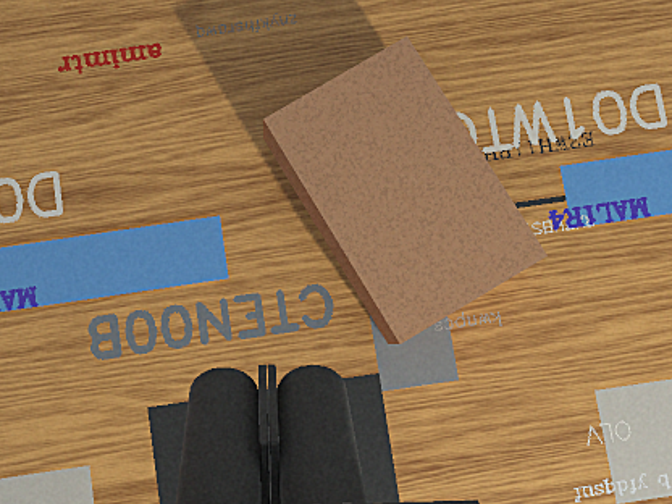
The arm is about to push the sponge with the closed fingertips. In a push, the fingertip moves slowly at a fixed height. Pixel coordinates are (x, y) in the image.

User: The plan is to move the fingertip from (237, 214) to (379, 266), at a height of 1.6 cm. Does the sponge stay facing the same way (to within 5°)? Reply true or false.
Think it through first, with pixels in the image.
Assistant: In the image, it goes mostly right.
The center of mass is at (397, 193).
The push's line passes below the center of mass.
Pushing right, below the center of mass, turns it counterclockwise.
Answer: false
